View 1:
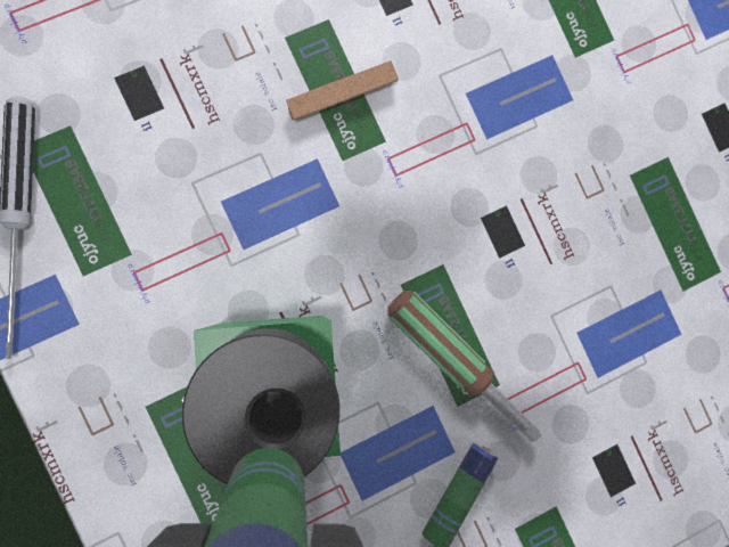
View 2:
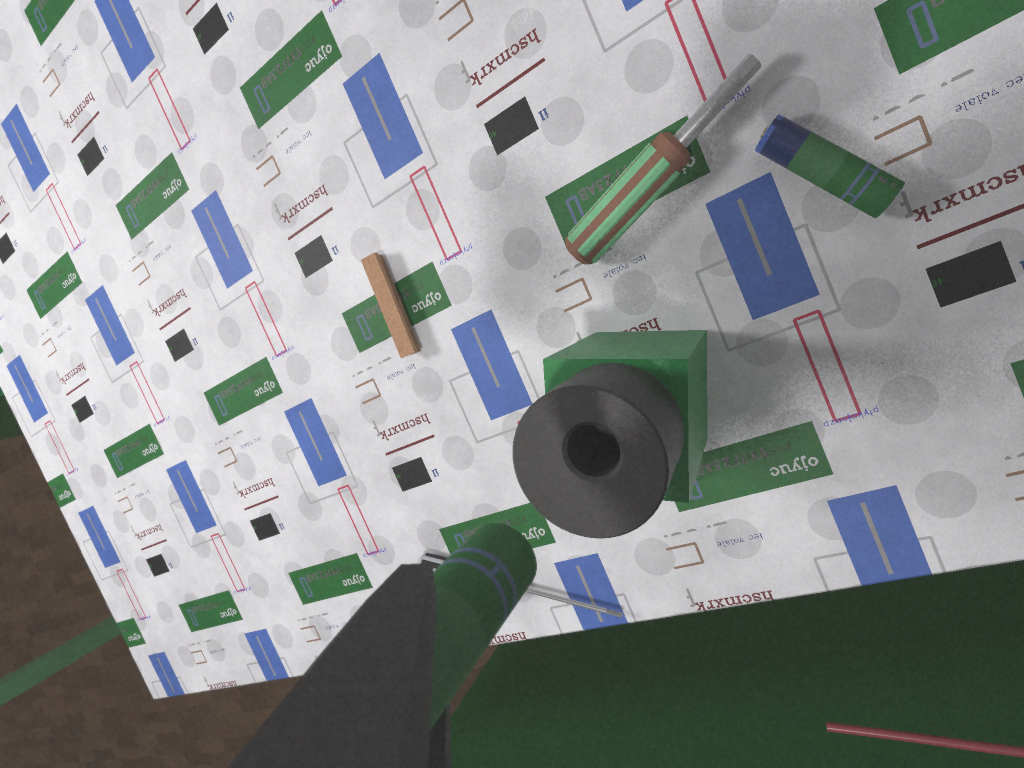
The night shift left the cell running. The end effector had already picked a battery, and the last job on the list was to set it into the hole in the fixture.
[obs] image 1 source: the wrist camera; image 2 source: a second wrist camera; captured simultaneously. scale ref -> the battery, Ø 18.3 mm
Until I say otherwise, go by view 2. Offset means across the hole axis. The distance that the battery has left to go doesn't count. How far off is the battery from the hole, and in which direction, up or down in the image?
0.8 mm up
